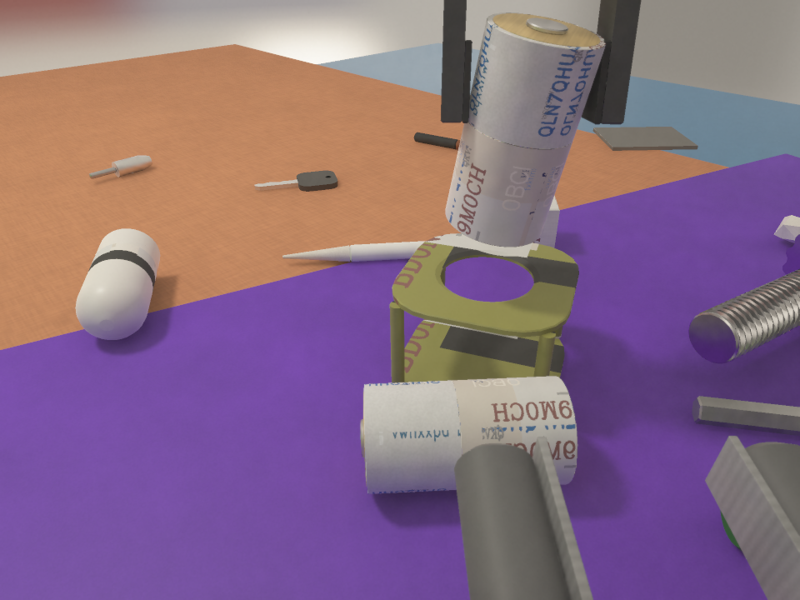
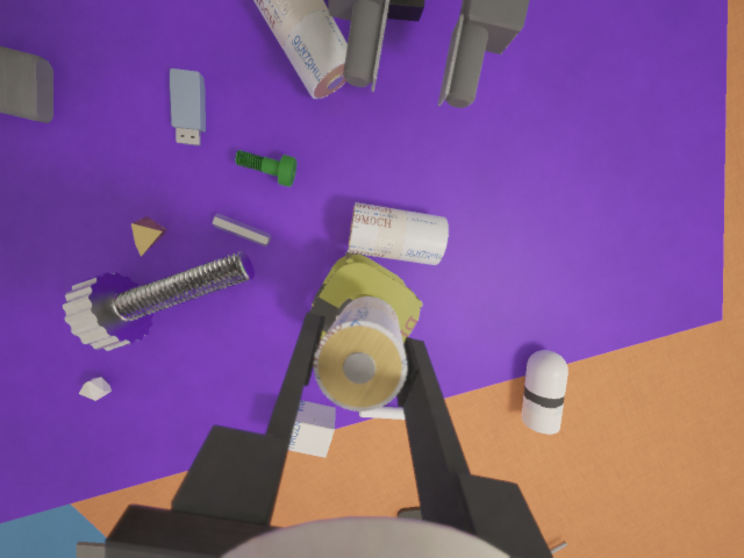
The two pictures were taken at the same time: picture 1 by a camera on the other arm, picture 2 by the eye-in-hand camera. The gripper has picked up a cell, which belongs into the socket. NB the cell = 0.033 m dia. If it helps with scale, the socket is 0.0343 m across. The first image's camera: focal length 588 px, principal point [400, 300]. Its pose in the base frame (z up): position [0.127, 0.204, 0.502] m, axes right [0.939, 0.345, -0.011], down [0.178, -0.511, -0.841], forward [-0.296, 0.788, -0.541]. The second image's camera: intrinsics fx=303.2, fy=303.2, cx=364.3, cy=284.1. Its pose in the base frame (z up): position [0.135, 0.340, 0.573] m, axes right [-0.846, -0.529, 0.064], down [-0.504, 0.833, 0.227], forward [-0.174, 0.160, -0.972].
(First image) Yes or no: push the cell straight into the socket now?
No. Tilt the cell's back end 10 deg left and 4 deg away from the camera, pivoting on its tip. Shift the cell 0.6 mm left and 5.9 mm away from the camera. Then push it straight in.
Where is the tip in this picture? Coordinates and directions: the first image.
[493, 220]
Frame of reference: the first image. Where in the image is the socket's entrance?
[487, 274]
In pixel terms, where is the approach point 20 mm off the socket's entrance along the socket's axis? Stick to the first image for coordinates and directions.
[491, 224]
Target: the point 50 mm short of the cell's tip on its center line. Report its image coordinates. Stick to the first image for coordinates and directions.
[535, 69]
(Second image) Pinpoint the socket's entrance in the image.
[363, 320]
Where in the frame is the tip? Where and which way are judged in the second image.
[368, 326]
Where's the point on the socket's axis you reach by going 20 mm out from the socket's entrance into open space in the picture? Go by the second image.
[365, 332]
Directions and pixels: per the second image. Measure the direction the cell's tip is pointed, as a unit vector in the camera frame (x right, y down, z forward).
[0.06, -0.10, 0.99]
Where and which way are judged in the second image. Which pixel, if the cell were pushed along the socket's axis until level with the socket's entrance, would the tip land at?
[365, 312]
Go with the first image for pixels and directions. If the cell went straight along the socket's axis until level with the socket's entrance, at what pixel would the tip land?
[488, 282]
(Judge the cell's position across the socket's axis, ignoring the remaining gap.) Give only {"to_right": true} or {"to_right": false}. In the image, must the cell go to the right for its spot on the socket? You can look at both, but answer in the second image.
{"to_right": false}
